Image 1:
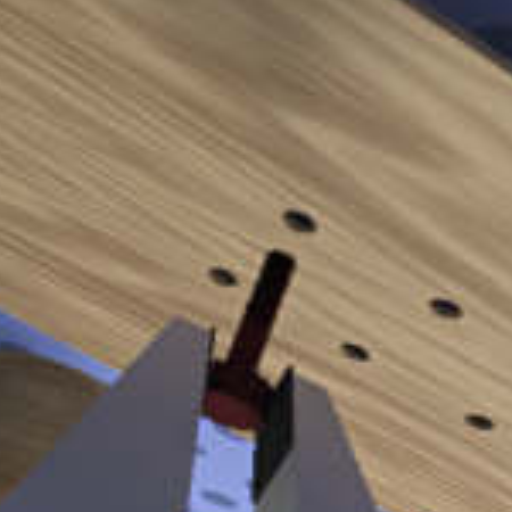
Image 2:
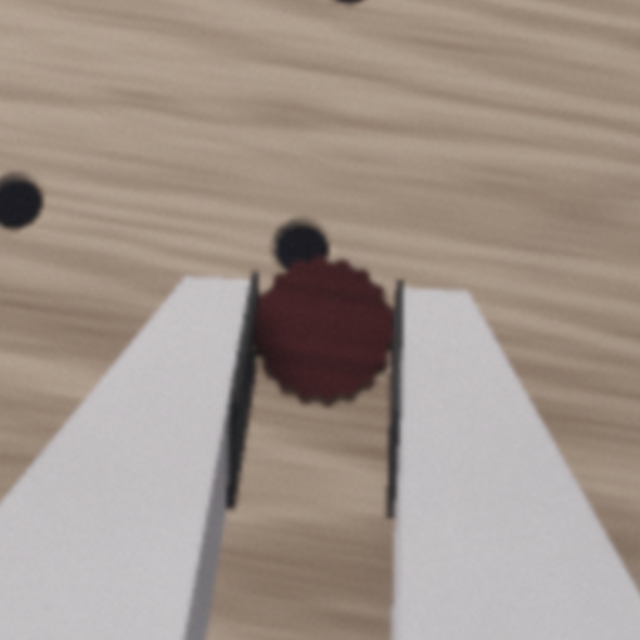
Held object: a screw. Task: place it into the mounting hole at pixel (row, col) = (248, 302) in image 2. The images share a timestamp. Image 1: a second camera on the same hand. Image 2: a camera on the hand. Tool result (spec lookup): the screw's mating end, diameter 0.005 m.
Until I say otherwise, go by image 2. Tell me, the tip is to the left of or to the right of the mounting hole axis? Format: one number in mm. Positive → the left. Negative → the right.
-3.0
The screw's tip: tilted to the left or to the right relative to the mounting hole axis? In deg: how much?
0°
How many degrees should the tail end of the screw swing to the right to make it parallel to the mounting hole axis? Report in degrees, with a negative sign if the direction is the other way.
0
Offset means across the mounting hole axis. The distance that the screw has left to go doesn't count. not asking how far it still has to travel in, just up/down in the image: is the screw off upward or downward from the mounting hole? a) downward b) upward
a
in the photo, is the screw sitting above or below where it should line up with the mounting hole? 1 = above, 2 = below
2
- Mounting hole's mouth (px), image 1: (298, 222)
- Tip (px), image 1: (282, 258)
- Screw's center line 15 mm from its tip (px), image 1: (249, 344)
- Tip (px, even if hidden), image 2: (327, 373)
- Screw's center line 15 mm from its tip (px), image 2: (325, 348)
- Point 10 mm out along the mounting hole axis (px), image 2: (300, 227)
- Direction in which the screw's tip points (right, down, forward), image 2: [-0.02, 0.31, 0.95]
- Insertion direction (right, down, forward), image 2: [-0.02, 0.31, 0.95]
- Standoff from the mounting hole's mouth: 16.3 mm
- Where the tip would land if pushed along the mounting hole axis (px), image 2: (328, 396)
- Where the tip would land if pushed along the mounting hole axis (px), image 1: (314, 173)
